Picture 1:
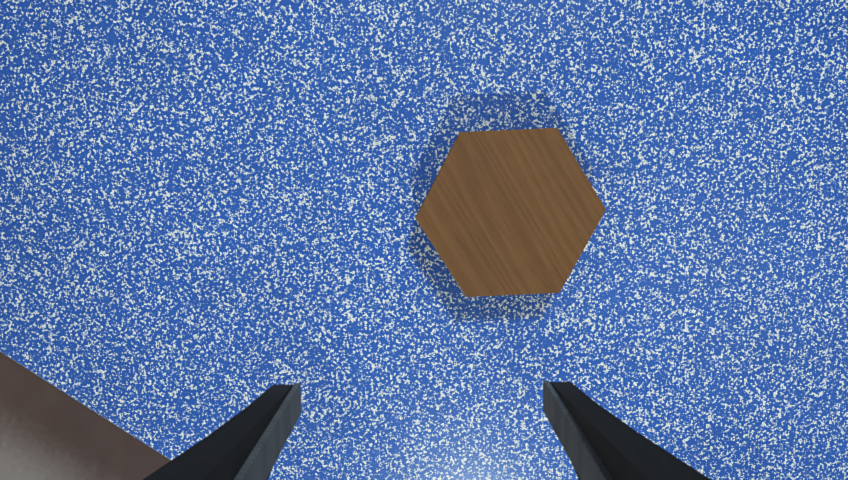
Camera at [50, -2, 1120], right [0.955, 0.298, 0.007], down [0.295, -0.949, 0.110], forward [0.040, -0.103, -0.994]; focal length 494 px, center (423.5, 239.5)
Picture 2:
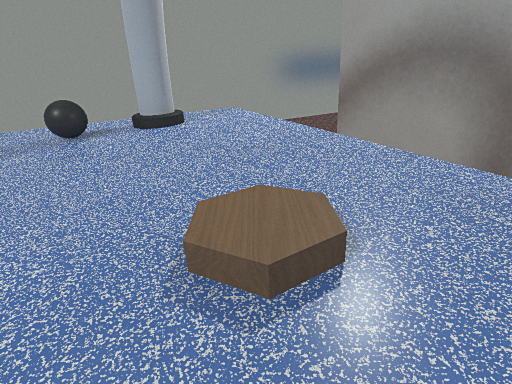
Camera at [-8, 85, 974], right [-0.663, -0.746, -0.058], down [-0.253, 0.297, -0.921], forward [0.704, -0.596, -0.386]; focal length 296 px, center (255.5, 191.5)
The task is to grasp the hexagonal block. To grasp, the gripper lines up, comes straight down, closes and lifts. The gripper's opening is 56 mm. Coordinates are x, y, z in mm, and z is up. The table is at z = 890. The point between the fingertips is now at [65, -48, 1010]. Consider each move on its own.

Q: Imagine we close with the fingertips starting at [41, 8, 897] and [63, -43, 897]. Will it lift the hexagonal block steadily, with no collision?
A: No

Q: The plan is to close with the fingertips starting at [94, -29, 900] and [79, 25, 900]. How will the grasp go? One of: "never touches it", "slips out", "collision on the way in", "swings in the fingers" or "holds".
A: collision on the way in
